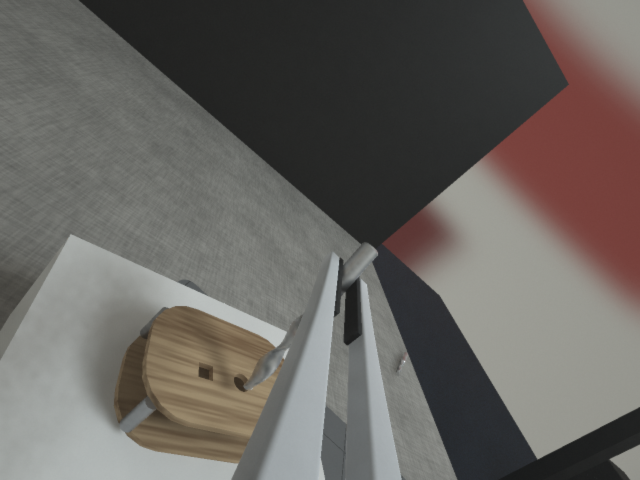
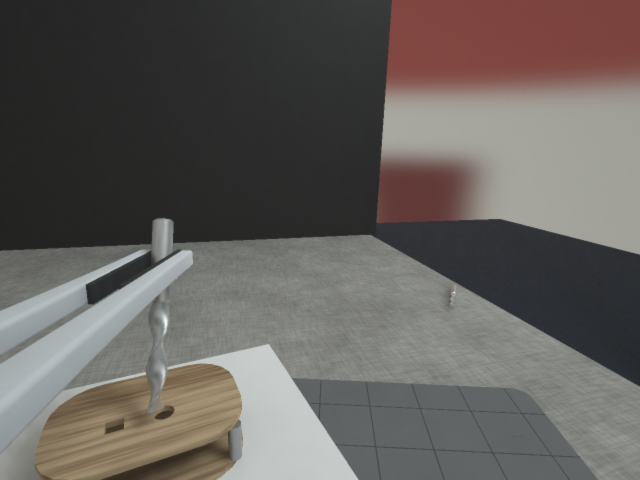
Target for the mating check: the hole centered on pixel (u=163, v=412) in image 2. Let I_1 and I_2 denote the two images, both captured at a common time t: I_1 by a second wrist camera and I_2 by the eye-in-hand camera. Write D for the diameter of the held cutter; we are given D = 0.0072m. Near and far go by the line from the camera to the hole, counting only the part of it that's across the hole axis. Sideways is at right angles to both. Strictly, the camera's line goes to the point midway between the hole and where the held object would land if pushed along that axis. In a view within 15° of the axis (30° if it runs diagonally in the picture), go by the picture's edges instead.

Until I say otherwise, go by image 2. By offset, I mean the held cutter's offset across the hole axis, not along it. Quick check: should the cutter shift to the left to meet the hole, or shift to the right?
It should shift to the right.
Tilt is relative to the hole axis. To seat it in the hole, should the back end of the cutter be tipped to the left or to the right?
left
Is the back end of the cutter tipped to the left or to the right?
right
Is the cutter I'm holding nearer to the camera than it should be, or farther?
It's nearer than it should be.
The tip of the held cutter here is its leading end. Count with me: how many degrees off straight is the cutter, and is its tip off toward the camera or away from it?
20 degrees, toward the camera.
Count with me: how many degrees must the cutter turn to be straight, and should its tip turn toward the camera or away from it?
20 degrees, away from the camera.
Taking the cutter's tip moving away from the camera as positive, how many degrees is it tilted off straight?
-20°
